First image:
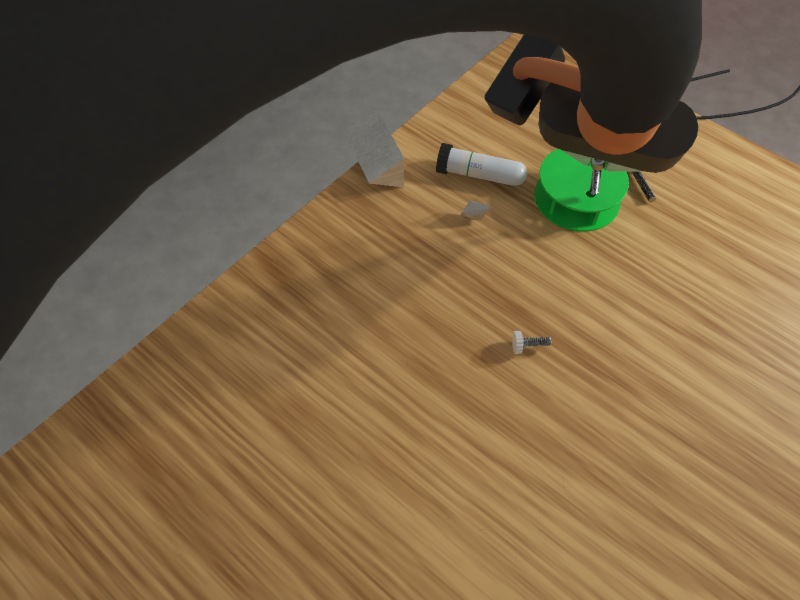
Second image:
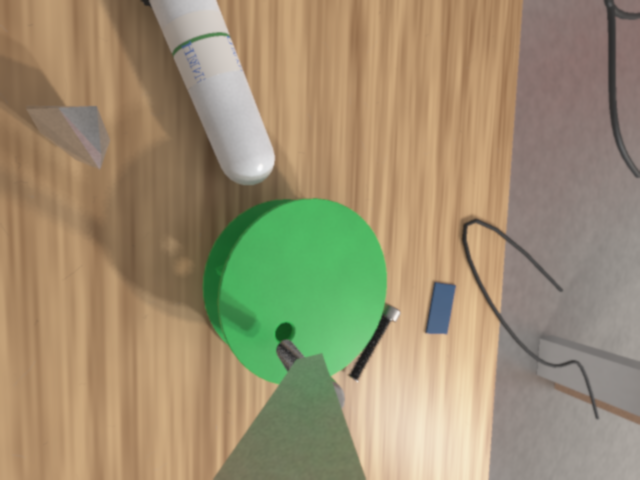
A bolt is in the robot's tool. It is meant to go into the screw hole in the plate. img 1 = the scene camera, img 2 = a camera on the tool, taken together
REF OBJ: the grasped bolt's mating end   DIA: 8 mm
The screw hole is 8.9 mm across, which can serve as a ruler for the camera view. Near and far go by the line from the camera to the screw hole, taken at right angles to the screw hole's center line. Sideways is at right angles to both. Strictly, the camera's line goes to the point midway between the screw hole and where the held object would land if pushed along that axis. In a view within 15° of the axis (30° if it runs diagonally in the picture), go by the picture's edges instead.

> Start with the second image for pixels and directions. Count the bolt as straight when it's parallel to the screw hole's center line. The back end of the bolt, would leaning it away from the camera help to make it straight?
Yes
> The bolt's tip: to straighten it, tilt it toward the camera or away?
Toward, by 10°.
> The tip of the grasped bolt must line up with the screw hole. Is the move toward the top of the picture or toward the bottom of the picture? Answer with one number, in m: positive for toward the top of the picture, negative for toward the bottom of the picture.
0.0051
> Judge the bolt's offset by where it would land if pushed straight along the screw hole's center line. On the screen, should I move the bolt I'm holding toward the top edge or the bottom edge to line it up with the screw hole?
top
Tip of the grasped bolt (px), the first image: [594, 191]
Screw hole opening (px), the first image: [590, 193]
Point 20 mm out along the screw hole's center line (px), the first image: [595, 178]
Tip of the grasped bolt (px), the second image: [285, 349]
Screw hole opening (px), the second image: [285, 332]
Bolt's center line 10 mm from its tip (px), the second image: [291, 357]
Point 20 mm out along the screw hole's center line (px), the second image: [306, 349]
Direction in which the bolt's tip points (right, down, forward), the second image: [-0.33, -0.03, 0.94]
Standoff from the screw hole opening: 0.0083 m
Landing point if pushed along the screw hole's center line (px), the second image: [277, 342]
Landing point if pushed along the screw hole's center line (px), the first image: [591, 197]
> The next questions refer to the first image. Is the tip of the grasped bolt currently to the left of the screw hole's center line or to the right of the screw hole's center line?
Right
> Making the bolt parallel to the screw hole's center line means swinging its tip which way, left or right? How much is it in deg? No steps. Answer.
7° left
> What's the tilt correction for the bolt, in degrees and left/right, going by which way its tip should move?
7° left
